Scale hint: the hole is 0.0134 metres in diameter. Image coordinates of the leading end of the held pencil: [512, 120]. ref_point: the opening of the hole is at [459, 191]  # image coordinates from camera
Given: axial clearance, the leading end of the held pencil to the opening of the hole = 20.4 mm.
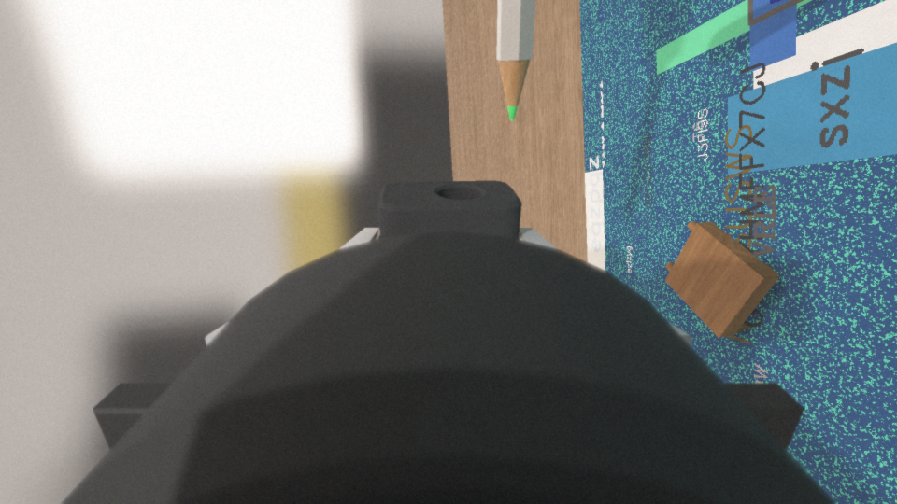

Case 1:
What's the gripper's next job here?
Swing the held pencil's rear end 2° right and 2° to the far side, pivoting on its leading end. Move the held pencil 14 mm left. Then guide it straight in.
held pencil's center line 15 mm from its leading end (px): [514, 58]
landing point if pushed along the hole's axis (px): [506, 193]
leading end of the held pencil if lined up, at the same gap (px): [461, 119]
